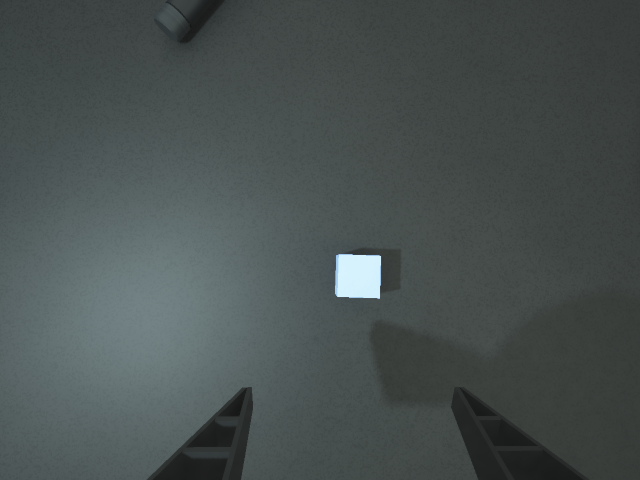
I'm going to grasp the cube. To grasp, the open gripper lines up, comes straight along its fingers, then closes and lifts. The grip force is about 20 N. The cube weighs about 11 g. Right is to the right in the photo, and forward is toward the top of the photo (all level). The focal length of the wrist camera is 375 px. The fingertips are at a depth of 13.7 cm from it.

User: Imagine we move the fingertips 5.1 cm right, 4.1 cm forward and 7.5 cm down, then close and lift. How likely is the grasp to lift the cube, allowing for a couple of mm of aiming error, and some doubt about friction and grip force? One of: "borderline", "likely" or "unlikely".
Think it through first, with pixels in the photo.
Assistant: Open fingertips: [363, 276] and [490, 277]
Their height above the table: 1.4 cm
Way in: a finger hits the cube at [365, 294].
Answer: unlikely

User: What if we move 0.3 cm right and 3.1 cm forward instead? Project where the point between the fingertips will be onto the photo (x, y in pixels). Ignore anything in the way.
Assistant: [360, 312]

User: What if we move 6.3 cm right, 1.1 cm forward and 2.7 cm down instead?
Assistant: [488, 349]
